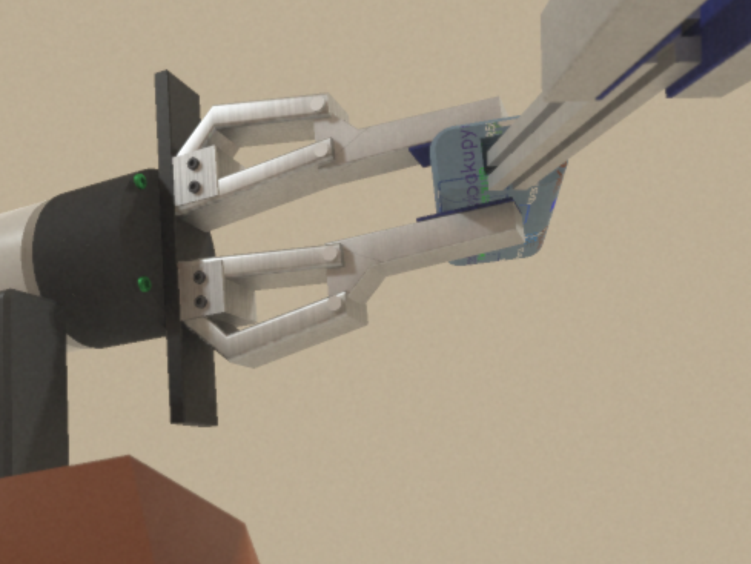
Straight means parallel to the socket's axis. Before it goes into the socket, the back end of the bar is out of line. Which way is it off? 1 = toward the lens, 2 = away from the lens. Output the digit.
1
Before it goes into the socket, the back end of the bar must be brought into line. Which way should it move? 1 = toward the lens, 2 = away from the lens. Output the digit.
2
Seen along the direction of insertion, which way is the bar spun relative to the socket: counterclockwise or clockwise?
It's spun clockwise.
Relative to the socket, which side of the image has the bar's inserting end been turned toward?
Left
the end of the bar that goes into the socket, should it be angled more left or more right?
right
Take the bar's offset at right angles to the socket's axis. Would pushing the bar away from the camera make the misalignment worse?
No
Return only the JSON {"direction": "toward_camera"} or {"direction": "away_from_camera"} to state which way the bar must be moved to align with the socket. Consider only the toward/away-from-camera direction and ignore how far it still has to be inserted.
{"direction": "away_from_camera"}
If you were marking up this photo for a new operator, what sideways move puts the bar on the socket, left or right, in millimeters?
Left, 2 mm
